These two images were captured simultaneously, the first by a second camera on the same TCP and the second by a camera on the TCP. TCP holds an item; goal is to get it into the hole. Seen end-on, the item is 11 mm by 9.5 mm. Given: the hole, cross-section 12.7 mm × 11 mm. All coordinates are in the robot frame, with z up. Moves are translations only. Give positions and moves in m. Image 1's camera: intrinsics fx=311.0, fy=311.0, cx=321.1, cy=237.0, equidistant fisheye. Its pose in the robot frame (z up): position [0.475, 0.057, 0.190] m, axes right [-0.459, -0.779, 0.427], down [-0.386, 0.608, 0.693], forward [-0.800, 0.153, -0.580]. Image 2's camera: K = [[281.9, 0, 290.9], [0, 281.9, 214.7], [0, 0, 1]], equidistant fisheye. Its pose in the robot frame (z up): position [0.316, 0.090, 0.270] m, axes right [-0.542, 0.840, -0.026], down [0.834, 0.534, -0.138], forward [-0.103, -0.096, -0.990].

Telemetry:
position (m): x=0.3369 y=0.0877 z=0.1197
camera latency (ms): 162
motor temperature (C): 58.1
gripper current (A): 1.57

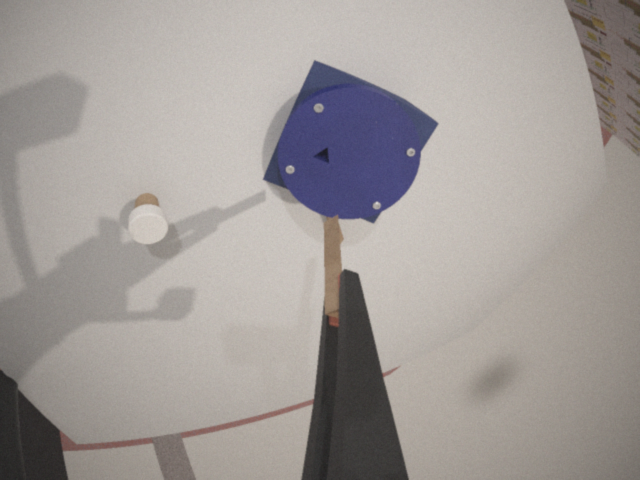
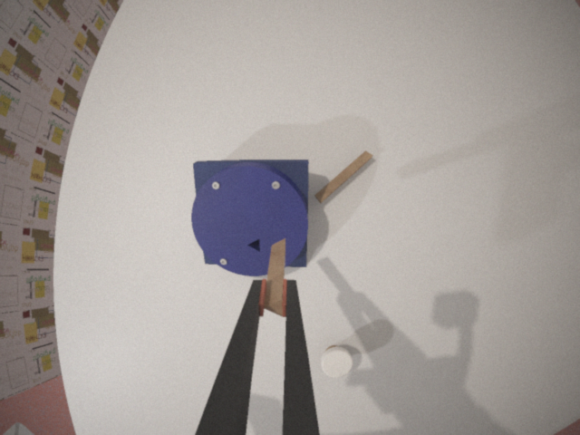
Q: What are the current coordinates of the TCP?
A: x=0.3369 y=0.0877 z=0.1197

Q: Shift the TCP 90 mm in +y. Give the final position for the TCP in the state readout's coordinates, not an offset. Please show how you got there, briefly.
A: Now at x=0.3369 y=0.0877 z=0.1197
Move by x=0.0000 y=0.0900 z=0.0000
x: 0.3369 + 0.0000 = 0.3369
y: 0.0877 + 0.0900 = 0.1777
z: 0.1197 + 0.0000 = 0.1197
So: x=0.3369 y=0.1777 z=0.1197

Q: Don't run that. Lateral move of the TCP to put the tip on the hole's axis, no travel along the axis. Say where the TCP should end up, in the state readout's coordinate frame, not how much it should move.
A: x=0.3638 y=0.0759 z=0.1106
